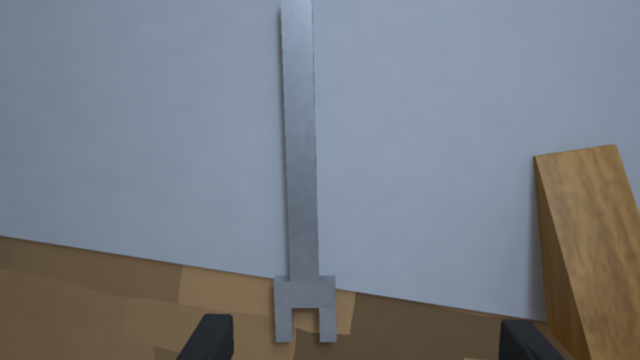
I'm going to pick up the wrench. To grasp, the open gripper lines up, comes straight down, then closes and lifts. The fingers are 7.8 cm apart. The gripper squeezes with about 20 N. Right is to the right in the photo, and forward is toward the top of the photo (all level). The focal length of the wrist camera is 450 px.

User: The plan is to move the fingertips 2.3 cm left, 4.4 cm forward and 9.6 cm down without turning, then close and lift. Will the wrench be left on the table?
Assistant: No

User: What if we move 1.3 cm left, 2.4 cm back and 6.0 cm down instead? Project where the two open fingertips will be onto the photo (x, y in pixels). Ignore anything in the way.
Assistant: [236, 316] and [416, 319]

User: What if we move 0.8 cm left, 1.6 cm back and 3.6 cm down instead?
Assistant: [236, 326] and [442, 330]

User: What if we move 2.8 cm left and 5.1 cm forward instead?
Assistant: [131, 162] and [409, 165]

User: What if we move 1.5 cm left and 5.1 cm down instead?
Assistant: [226, 271] and [417, 274]

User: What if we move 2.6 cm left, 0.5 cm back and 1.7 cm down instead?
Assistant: [170, 322] and [401, 327]

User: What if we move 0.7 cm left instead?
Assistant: [212, 333] and [476, 339]

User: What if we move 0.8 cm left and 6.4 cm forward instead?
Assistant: [196, 119] and [482, 120]

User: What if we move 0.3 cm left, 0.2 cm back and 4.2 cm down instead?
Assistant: [249, 285] and [450, 288]
